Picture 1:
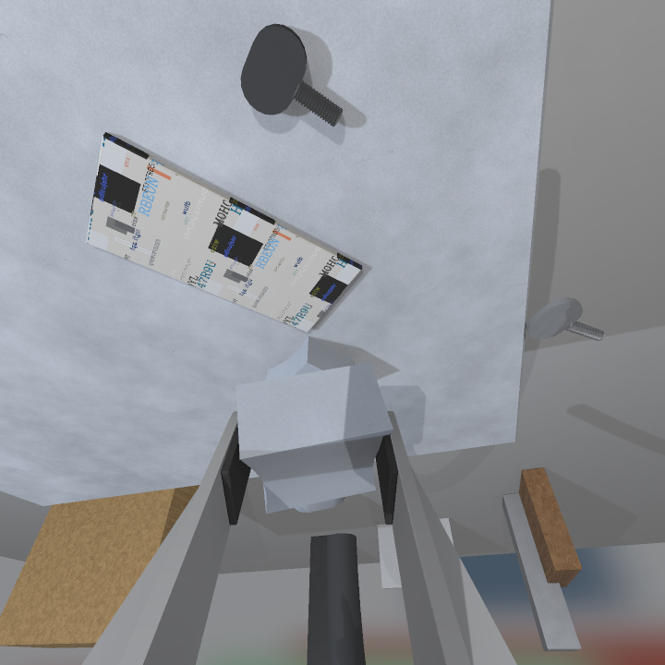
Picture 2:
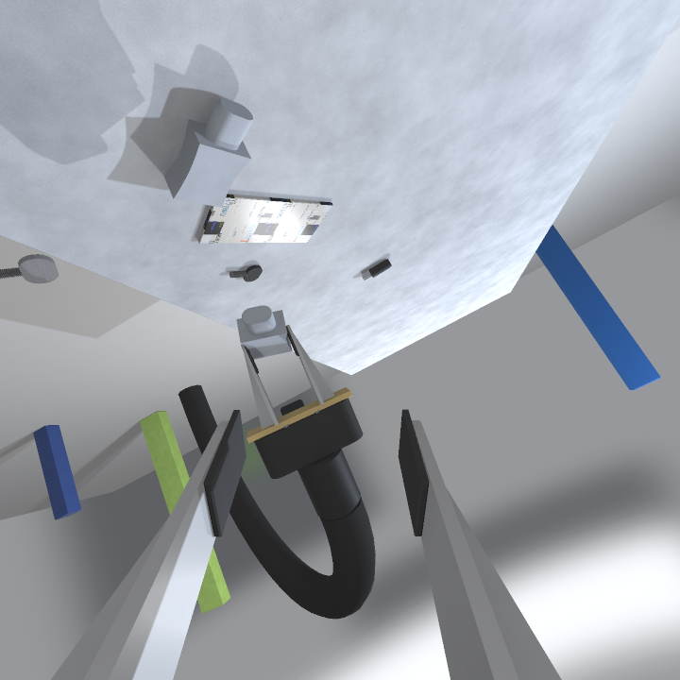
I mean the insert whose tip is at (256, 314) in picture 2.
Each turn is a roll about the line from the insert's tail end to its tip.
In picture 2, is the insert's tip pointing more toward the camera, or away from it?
Toward

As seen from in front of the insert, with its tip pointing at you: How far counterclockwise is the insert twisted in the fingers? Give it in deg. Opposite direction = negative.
-12

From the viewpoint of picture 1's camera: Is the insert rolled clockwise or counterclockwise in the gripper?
Counterclockwise

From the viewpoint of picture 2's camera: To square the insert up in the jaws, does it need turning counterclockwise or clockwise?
Counterclockwise

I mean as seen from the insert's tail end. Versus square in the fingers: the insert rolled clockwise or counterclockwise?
Counterclockwise
